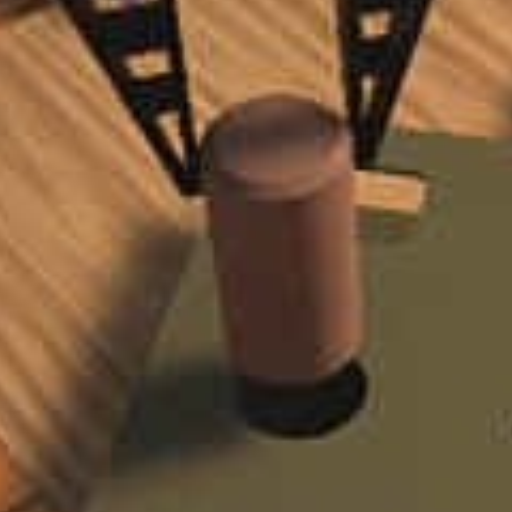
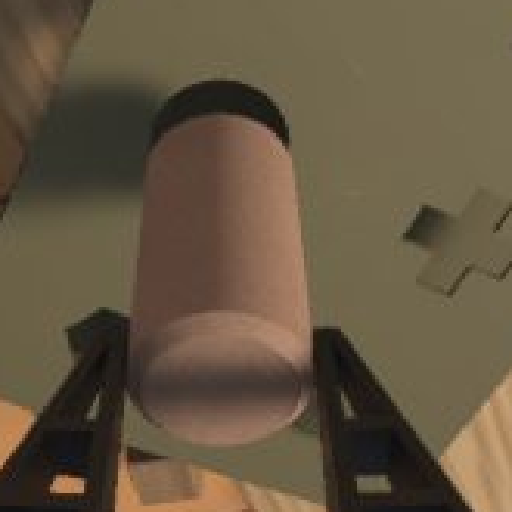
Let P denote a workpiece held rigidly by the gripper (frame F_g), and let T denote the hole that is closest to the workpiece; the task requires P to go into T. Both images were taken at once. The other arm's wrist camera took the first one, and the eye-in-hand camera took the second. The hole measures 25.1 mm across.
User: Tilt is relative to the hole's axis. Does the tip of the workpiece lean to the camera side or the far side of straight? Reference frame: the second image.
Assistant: It leans to the camera side, by 4.1°.
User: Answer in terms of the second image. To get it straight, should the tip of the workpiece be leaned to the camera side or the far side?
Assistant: Lean it 4.1° to the far side.
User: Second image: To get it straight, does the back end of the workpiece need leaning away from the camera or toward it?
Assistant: Toward the camera
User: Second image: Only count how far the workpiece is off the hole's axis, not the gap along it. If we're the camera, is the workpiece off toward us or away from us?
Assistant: toward us
